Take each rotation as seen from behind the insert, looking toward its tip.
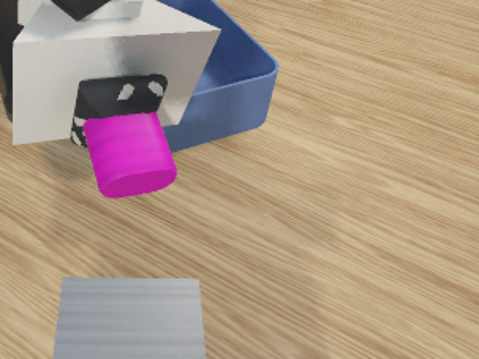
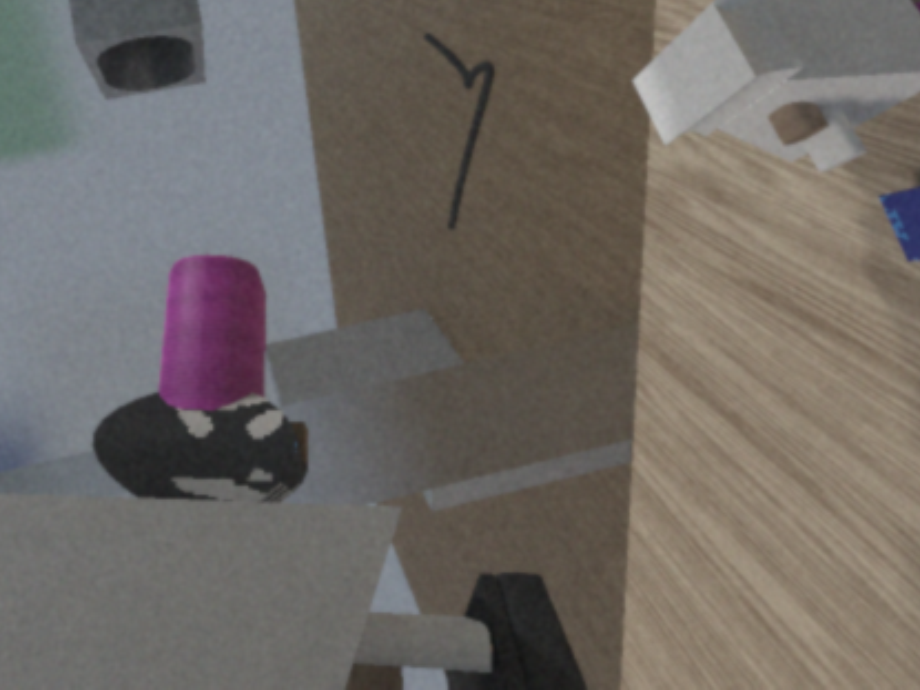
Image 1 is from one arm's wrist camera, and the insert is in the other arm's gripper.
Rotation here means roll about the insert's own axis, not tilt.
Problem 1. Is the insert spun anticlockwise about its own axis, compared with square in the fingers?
Yes
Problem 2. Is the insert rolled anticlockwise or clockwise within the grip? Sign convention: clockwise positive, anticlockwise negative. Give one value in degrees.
-8
